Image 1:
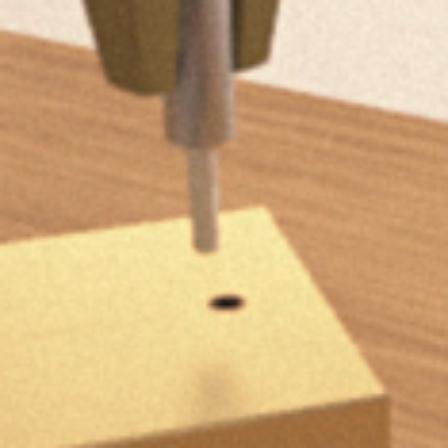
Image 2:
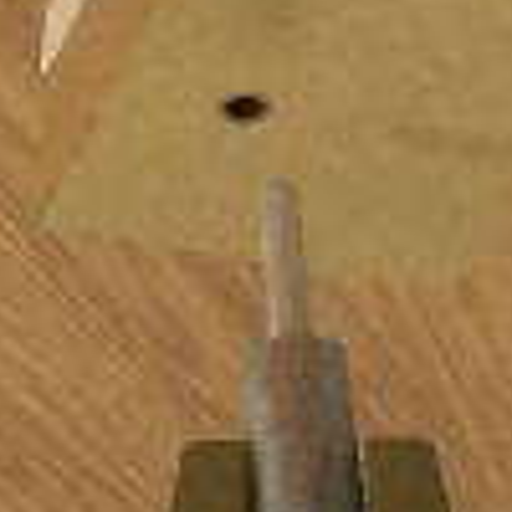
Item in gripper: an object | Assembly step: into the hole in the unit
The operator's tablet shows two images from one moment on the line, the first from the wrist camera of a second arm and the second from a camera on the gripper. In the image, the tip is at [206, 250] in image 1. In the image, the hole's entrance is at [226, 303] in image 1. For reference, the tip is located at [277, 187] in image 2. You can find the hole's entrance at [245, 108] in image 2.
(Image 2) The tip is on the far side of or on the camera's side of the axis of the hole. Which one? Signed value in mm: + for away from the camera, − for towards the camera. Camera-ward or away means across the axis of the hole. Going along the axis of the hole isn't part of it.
0.1

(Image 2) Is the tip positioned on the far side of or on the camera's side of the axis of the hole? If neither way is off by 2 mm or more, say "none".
none

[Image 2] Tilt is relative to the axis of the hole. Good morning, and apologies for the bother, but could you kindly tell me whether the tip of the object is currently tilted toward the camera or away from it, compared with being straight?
Away

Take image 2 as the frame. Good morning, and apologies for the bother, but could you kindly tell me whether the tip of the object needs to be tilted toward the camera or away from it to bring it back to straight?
Toward

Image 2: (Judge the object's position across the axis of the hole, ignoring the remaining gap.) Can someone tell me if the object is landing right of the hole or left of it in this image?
It's landing right of it.

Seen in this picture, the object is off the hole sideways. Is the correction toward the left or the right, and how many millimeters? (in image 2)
Toward the left, 3.0 mm

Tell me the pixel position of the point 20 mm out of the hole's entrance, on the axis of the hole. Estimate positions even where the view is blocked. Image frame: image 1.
[220, 174]

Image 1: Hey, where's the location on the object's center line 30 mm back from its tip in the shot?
[194, 47]

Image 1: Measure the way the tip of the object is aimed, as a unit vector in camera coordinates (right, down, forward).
[0.05, 0.79, 0.61]

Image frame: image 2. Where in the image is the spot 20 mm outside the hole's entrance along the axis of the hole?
[250, 289]

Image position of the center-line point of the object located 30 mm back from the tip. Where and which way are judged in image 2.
[306, 499]

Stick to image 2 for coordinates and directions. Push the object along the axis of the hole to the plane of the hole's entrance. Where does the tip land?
[273, 107]

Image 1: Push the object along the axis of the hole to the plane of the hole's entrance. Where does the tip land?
[209, 309]

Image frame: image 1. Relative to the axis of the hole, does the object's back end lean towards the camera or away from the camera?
Towards

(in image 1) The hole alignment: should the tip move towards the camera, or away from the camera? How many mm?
Away, 1.6 mm
